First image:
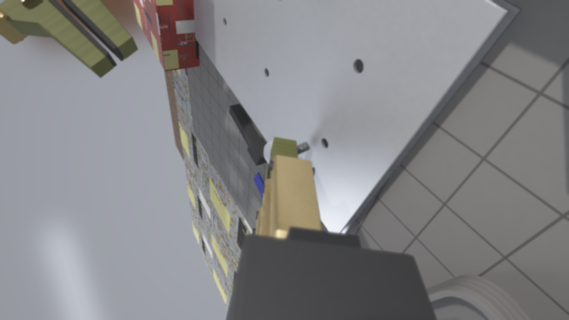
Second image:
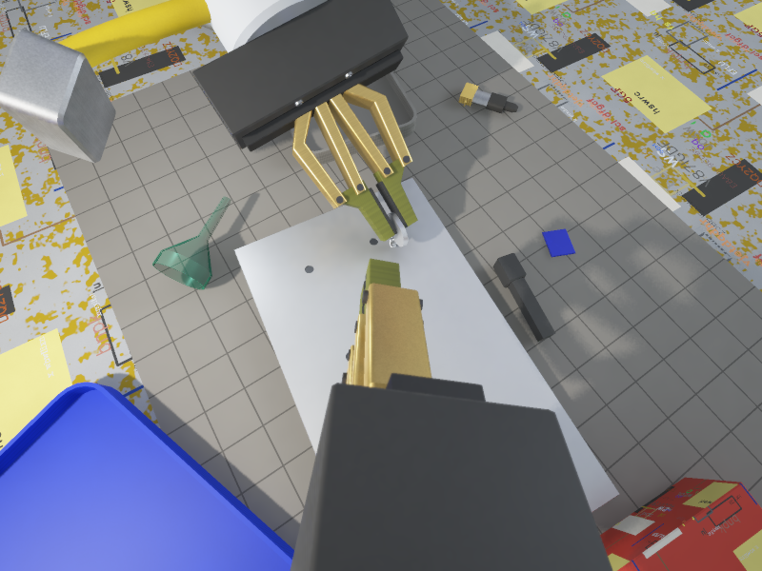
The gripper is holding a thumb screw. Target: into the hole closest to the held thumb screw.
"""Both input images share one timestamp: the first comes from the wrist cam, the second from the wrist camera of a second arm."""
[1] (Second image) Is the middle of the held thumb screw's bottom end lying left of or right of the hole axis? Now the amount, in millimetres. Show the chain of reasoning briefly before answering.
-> Tip at (393, 244), hole at (373, 241)
Gap along the axis ≈ 2.3 mm
Pushed straight in, it lands at (393, 245)
Its miss has a component of 19.5 px right
Scale that way ≈ 1.38 px/mm
Offset = 19.5 / 1.38 = 14.1 mm
Final answer: 14.1 mm right
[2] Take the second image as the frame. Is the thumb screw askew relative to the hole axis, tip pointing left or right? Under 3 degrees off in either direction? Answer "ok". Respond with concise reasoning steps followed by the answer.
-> Tip at (393, 244)
20 mm back along its center line: (397, 227)
If it were straight, that would be at (394, 229)
The difference has a component of 2.8 px right
At about 1.49 px/mm, that's 2.8 / 1.49 = 1.9 mm
Its back end leans asin(1.9 / 20) = 5° that way, so its tip points left
Final answer: left
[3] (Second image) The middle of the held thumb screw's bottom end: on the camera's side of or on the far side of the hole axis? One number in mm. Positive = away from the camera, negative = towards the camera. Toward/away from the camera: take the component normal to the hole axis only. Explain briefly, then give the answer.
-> The second image: tip at (393, 244), hole at (373, 241)
The first image: tip at (307, 145), hole at (324, 143)
Let g be the gap along the axis, d the offset away from the second image's camera, and s the offset to the right in the second image
s ≈ 14.1 mm
In the second image it looks -2.3 mm out along the axis: 0.49 g + 0.87 d - 0.04 s = -2.3
In the first image it looks 10.2 mm out along the axis: 0.81 g - 0.05 d + 0.58 s = 10.2
Solving: g = 2.3 mm, d = -3.3 mm
Final answer: -3.3
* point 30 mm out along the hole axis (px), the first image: (279, 158)
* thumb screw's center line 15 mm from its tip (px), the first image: (286, 154)
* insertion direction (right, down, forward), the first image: [0.84, -0.29, 0.45]
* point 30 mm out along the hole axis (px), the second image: (373, 218)
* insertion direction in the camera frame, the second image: [-0.01, 0.39, 0.92]
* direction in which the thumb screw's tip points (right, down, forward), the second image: [-0.11, 0.45, 0.88]
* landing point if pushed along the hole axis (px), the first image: (310, 144)
